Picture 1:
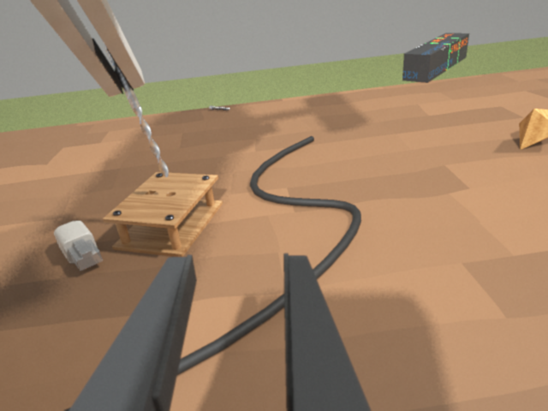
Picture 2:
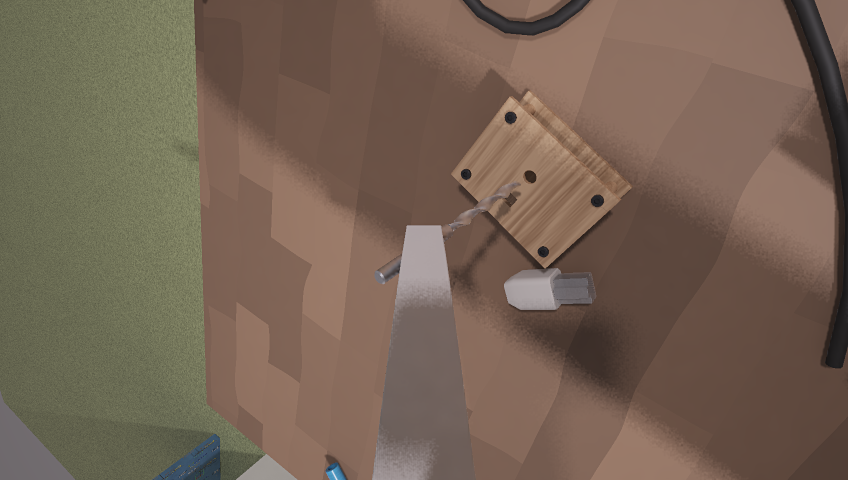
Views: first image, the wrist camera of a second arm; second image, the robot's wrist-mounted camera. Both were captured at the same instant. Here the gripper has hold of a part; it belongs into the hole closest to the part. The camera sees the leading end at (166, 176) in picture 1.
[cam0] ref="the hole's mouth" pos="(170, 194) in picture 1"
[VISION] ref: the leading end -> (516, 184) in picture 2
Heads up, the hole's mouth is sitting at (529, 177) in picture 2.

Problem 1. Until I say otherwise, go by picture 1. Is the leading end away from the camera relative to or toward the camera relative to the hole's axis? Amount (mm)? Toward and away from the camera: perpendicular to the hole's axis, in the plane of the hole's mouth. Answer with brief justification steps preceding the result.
Picture 1: leading end at (166, 176), hole at (170, 194)
Picture 2: leading end at (516, 184), hole at (529, 177)
Let g be the gap along the axis, d the offset away from picture 1's camera, and s the offset to the right in picture 1
s ≈ 0.1 mm
In picture 1 it looks 10.2 mm out along the axis: 0.9 g + 0.44 d = 10.2
In picture 2 it looks -0.6 mm across the axis (down is positive): -0.67 d - 0.75 s = -0.6
Solving: g = 11.0 mm, d = 0.8 mm
Answer: Away, 0.8 mm
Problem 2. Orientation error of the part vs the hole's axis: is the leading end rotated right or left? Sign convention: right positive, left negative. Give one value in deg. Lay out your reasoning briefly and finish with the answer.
Leading end at (166, 176)
50 mm back along its center line: (127, 88)
If it were straight, that would be at (145, 86)
The difference has a component of 18.0 px left
At about 2.05 px/mm, that's 18.0 / 2.05 = 8.8 mm
Its rear end leans asin(8.8 / 50) = 10° that way, so its leading end points right
Answer: 10
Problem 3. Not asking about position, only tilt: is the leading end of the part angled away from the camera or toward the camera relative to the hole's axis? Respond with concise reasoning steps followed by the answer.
If it were straight, the part would be seen about 66° from end-on
It's seen about 76° from end-on
Its rear end leans 76 - 66 = 10° away from the camera, so its leading end points toward the camera
Answer: Toward
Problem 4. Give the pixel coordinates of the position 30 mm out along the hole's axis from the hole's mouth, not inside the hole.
(159, 144)
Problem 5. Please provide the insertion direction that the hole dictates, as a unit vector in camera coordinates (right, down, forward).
[0.09, 0.86, 0.50]
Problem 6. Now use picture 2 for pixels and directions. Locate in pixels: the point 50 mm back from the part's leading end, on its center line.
(427, 244)
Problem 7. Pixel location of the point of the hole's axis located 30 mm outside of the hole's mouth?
(495, 198)
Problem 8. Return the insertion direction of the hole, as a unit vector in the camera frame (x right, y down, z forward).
[0.54, -0.34, 0.77]
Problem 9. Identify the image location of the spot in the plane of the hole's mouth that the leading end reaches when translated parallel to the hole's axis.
(527, 176)
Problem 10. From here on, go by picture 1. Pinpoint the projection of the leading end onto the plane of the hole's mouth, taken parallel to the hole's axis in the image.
(170, 193)
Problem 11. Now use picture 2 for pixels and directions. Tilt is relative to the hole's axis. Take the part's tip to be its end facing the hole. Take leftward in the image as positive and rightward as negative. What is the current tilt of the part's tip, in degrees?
-10°
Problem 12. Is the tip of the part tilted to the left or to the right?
The tip is tilted to the right.
